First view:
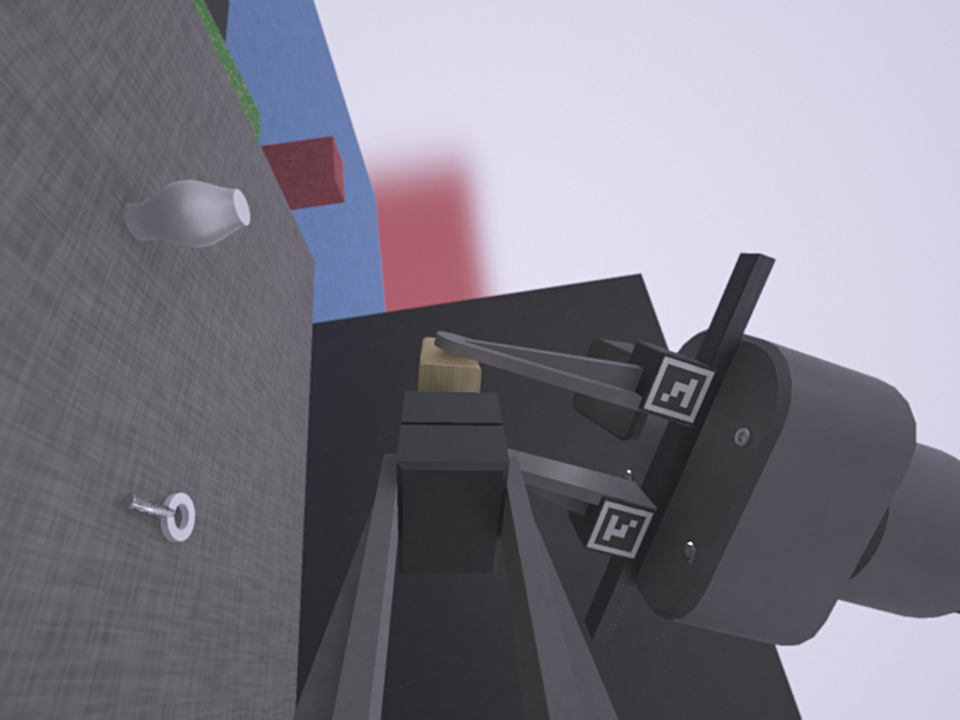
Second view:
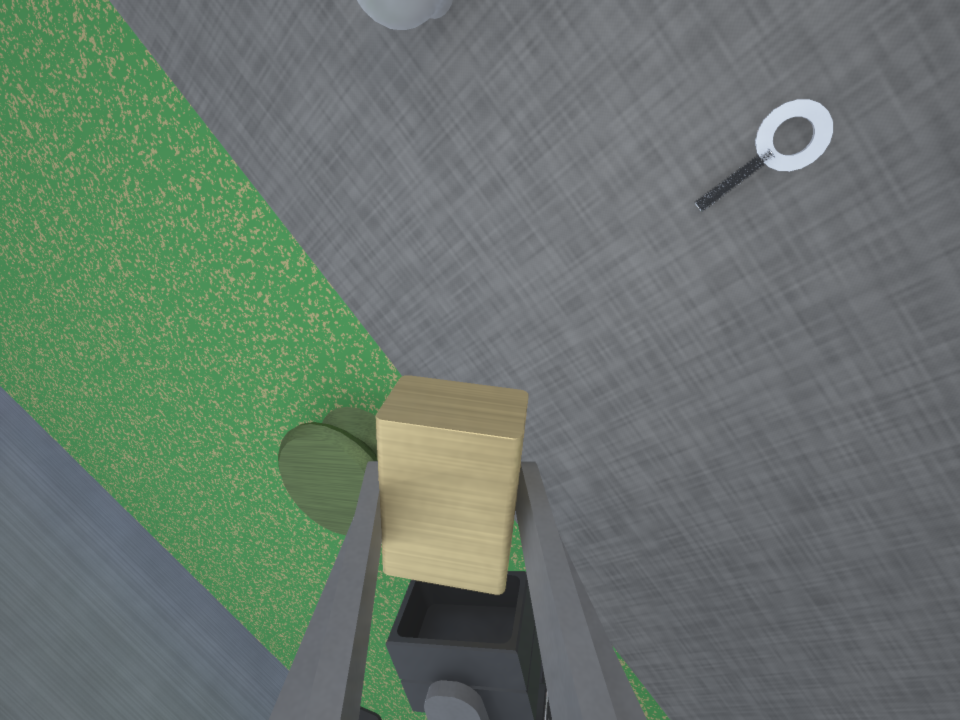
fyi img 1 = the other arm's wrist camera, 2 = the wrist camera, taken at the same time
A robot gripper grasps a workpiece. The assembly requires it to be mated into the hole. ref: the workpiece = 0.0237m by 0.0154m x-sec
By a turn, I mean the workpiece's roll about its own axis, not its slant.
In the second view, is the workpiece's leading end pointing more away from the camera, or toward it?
Away
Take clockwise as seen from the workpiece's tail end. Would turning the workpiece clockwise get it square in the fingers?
No
